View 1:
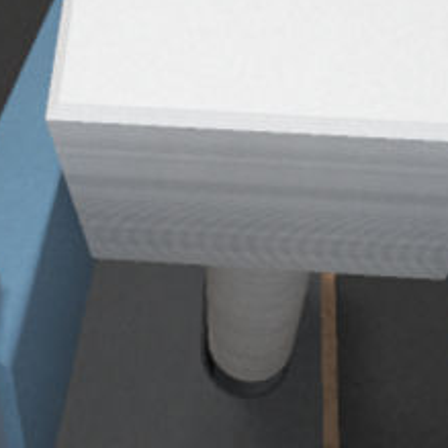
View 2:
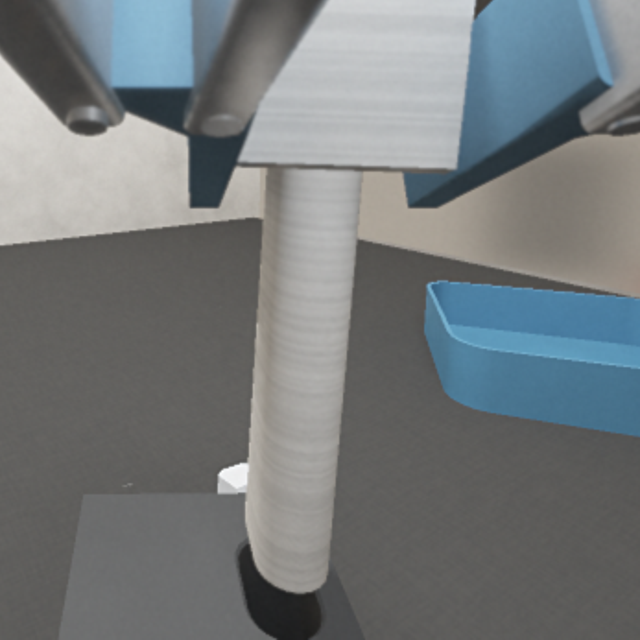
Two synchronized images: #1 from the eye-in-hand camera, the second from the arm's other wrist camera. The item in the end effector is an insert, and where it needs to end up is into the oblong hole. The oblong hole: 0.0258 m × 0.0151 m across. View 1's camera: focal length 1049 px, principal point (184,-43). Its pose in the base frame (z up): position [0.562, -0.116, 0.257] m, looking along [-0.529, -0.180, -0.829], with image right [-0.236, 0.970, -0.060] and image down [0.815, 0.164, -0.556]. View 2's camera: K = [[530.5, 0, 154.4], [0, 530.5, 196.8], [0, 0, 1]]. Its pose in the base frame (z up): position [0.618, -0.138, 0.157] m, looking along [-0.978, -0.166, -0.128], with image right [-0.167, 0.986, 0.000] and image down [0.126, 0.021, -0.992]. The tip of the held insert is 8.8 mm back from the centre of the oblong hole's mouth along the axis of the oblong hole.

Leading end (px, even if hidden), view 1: (251,306)
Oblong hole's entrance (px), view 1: (246,320)
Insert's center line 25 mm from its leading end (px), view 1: (255,264)
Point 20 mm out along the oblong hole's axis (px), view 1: (245,287)
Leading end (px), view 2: (283,545)
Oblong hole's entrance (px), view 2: (277,582)
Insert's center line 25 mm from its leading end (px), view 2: (291,437)
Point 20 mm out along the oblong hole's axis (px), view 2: (280,497)
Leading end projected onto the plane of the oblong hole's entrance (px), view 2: (282,581)
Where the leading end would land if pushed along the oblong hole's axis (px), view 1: (251,319)

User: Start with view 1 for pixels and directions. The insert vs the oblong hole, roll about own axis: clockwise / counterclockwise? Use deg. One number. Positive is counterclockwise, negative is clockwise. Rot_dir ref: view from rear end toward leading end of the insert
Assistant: -1

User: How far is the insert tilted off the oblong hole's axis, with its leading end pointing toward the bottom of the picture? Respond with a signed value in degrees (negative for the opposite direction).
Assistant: -1

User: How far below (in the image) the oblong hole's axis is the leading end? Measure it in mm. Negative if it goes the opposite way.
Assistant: 0.0

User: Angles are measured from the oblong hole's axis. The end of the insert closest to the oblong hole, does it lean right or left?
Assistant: It leans left.

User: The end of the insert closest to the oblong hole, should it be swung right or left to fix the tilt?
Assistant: It should be swung right.

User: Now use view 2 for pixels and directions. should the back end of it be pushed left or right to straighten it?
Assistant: left

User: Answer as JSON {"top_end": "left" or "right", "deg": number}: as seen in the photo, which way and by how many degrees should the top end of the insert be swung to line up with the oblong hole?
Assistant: {"top_end": "left", "deg": 2}

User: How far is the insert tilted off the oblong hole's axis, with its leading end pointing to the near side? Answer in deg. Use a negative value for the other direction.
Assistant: 0

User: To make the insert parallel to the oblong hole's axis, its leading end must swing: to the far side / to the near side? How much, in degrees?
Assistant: 0 degrees
